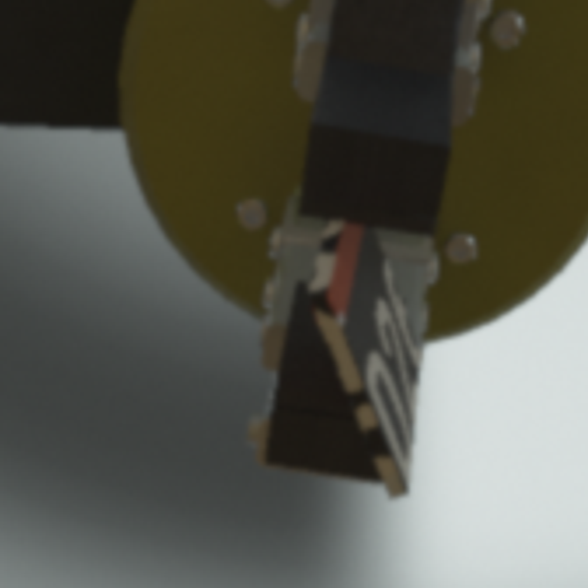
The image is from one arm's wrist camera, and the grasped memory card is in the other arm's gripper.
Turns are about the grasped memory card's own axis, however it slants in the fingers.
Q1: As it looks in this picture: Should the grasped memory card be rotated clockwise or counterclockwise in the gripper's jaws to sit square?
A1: clockwise
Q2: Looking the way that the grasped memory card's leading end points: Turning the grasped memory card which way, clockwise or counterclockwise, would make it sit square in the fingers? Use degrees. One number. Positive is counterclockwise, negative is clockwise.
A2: +29
